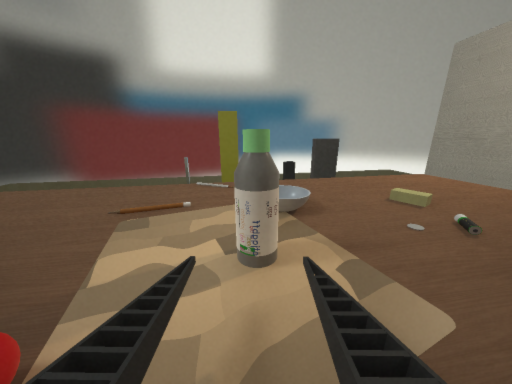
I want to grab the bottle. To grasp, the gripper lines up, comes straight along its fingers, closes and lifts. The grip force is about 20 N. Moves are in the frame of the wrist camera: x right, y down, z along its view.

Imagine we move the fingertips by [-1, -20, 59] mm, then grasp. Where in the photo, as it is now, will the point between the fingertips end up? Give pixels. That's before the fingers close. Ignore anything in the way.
[250, 220]

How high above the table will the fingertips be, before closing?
55 mm

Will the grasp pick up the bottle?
No.

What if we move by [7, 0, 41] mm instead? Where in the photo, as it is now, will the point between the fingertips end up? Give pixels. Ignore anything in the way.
[258, 244]

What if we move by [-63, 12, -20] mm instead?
[148, 289]

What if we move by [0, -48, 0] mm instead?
[248, 194]

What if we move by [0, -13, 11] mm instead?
[249, 237]
